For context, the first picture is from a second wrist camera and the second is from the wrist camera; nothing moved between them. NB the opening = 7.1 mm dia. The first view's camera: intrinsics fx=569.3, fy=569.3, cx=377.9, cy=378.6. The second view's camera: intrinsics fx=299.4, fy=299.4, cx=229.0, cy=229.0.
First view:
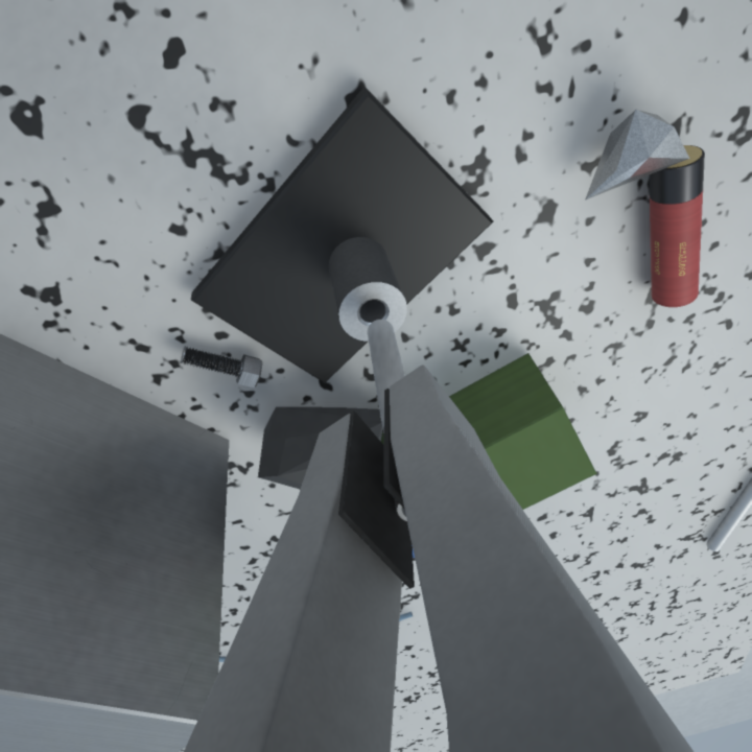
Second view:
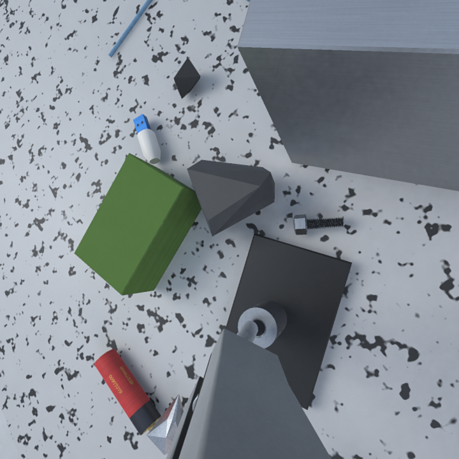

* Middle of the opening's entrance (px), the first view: [373, 312]
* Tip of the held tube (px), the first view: [380, 331]
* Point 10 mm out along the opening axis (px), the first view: [379, 334]
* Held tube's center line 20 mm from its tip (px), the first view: [388, 372]
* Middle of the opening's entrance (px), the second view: [257, 328]
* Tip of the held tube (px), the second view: [250, 328]
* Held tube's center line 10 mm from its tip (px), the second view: [246, 336]
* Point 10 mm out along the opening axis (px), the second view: [250, 333]
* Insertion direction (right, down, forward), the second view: [0.34, 0.10, 0.93]
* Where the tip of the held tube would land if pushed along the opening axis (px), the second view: [254, 325]
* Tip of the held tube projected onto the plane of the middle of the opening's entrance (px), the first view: [376, 317]
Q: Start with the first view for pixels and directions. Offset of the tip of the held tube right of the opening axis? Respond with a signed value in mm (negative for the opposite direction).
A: 0.3
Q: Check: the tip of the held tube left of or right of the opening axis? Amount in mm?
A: Right, 0.3 mm
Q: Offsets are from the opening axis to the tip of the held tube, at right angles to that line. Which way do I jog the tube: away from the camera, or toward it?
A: toward
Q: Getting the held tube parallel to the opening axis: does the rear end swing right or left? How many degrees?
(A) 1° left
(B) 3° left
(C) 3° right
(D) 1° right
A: C
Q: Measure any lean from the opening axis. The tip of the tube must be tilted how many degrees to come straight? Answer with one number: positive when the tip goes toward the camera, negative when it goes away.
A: +8°
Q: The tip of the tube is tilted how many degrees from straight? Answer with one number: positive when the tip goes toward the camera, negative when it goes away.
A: -8°
